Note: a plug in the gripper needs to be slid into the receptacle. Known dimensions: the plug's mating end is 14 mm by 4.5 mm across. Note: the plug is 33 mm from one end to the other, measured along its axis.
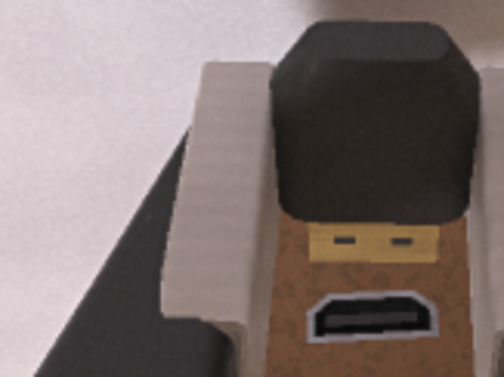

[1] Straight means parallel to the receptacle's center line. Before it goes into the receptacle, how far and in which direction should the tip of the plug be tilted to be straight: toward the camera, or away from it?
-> 6° away from the camera
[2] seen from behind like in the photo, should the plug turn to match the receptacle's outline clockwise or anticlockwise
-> anticlockwise
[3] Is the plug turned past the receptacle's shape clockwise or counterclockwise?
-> clockwise
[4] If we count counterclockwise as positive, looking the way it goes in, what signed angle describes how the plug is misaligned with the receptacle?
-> -5°
